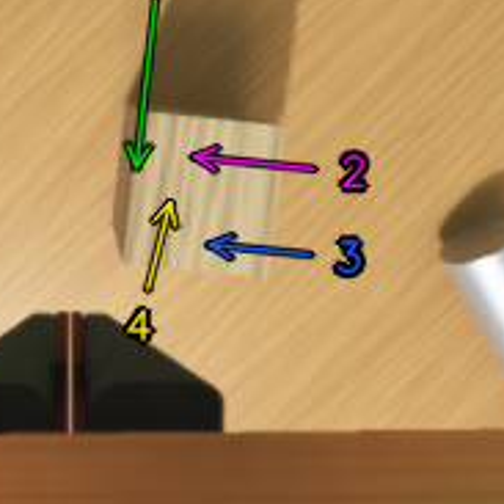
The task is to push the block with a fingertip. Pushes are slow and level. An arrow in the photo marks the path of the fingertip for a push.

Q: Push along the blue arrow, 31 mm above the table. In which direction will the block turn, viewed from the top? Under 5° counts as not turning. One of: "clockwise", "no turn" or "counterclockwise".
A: clockwise
